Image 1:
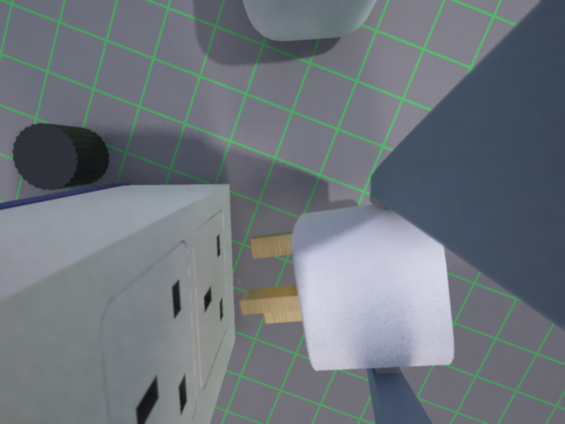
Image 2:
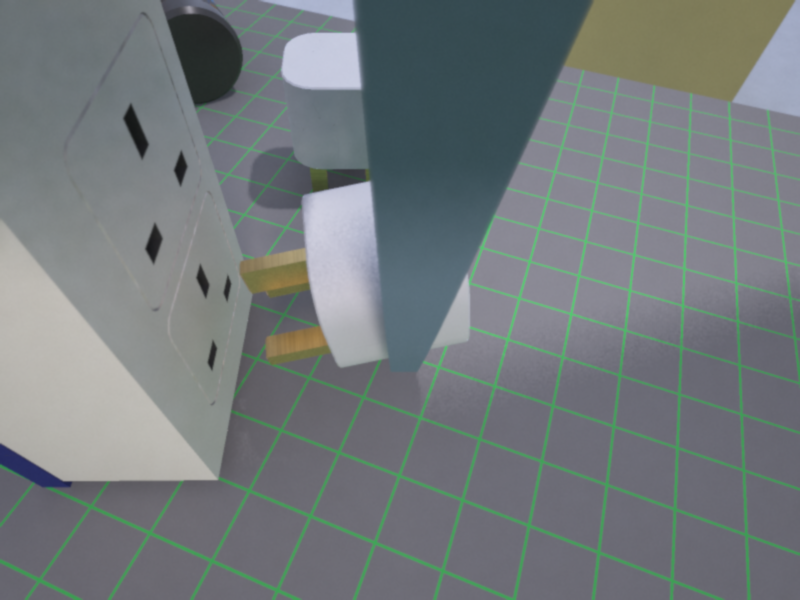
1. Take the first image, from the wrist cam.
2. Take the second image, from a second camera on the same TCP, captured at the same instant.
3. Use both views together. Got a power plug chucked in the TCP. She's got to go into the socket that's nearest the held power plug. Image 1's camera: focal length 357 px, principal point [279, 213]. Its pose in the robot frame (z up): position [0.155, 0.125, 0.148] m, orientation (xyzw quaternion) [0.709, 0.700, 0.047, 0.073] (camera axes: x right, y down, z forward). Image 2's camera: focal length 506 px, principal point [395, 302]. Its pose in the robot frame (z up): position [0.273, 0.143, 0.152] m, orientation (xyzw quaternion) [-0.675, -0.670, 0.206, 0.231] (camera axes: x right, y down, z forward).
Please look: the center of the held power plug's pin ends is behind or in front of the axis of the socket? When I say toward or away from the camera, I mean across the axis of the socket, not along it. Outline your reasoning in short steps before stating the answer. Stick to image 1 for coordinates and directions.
Image 1: tip at [250, 291], socket at [213, 288]
Image 2: tip at [254, 296], socket at [211, 299]
Let g be the gap along the axis, d the offset away from image 1's camera, and s the offset downward in image 1
s ≈ 0.7 mm
In image 1 it looks 10.9 mm out along the axis: 0.98 g + 0.22 d = 10.9
In image 2 it looks -0.9 mm across the axis (down is positive): 0.85 d + 0.53 s = -0.9
Solving: g = 11.5 mm, d = -1.5 mm
=> in front
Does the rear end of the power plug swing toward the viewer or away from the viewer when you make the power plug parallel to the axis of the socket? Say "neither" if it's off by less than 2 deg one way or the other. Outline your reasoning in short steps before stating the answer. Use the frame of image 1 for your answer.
If it were straight, the power plug would be seen about 83° from end-on
It's seen about 72° from end-on
Its rear end leans 83 - 72 = 11° toward the viewer, so its tip points away from the viewer
=> away
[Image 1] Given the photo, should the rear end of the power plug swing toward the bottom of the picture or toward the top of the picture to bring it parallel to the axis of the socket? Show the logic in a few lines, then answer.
Tip at [250, 291]
50 mm back along its center line: [427, 274]
If it were straight, that would be at [420, 291]
The difference has a component of 16.0 px toward the top of the picture
At about 3.63 px/mm, that's 16.0 / 3.63 = 4.4 mm
Its rear end leans asin(4.4 / 50) = 5° that way, so its tip points toward the bottom of the picture
=> down
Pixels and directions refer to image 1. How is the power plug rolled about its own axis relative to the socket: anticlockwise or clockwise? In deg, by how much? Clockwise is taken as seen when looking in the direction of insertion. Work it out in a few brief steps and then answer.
Across its tip, its midline runs from [242, 245] to [258, 335]
Matched to the socket, that would run from [242, 245] to [258, 335]
So it's rolled about 0°
=> 0 deg
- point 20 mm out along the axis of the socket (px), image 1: [279, 288]
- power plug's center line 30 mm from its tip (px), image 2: [370, 272]
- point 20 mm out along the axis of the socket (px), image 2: [289, 300]
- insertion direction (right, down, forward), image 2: [-1.00, 0.00, -0.04]
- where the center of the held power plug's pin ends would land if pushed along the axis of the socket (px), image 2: [209, 296]
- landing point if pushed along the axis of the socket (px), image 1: [212, 291]
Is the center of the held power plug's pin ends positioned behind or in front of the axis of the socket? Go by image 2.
in front
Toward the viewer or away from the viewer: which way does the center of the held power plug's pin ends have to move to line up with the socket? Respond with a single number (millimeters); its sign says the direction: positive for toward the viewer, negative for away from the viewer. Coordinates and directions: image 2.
-1.5
